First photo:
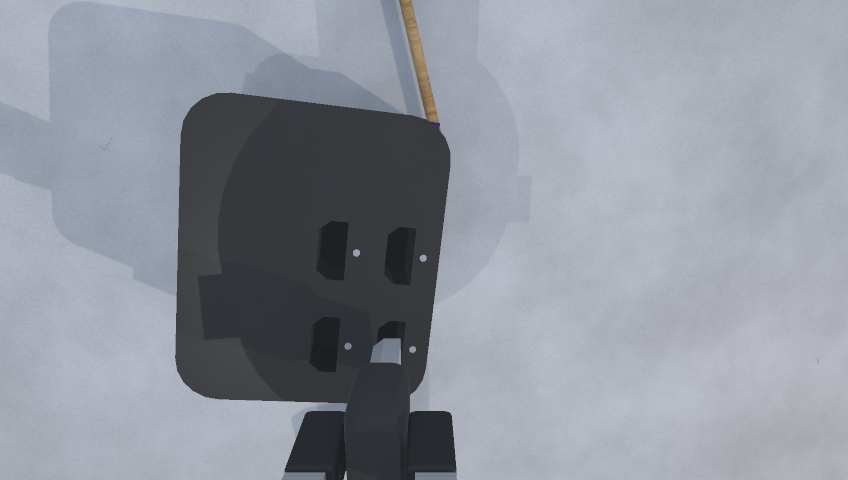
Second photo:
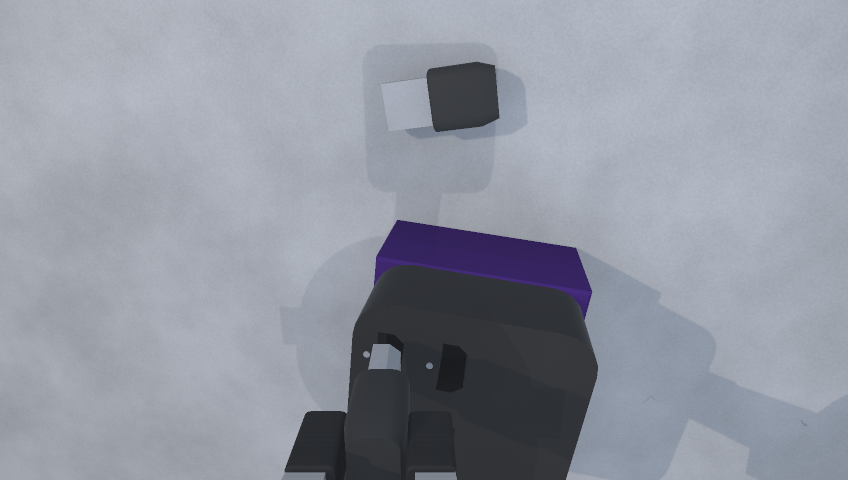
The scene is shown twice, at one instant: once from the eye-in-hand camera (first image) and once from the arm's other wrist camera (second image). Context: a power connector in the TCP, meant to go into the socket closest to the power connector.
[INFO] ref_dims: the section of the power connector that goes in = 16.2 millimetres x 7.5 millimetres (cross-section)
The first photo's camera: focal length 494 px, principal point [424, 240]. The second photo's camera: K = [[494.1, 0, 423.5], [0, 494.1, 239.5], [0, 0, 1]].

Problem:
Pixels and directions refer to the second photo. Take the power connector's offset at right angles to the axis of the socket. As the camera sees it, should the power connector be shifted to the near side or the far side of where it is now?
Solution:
the far side
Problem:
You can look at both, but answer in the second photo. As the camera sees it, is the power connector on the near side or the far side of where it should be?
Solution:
the near side
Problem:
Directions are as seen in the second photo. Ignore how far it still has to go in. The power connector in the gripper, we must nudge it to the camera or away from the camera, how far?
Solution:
Away from the camera, 1.8 mm.
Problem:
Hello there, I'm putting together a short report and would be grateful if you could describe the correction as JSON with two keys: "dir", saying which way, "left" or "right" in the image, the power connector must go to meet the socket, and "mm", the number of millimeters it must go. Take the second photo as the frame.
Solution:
{"dir": "left", "mm": 0.7}
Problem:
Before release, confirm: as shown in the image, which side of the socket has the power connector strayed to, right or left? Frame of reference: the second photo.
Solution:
Right
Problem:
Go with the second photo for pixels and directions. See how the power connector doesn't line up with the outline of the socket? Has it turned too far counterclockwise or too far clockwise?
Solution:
counterclockwise
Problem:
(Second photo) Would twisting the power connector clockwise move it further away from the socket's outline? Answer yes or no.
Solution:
No
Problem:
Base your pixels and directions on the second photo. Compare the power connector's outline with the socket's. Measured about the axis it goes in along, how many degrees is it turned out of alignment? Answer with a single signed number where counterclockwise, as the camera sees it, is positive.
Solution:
+7 degrees
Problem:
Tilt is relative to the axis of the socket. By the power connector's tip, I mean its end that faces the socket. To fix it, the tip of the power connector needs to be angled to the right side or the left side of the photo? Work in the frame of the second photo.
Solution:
It needs to be angled to the right side.
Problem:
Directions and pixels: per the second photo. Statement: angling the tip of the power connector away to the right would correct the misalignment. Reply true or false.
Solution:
true
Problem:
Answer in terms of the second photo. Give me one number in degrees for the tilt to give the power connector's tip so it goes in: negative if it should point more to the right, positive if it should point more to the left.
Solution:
-6°
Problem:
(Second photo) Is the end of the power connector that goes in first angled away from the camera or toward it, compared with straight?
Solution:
away
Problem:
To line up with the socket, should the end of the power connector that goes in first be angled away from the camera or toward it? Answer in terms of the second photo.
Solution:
toward
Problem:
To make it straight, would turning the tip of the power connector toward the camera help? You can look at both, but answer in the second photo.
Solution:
Yes
